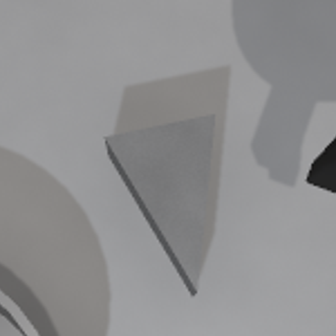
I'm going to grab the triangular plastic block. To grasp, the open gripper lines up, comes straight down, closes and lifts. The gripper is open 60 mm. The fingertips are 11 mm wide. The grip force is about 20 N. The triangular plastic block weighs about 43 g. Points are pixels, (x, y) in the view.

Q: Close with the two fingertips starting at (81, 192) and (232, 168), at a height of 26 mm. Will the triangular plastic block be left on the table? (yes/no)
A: no
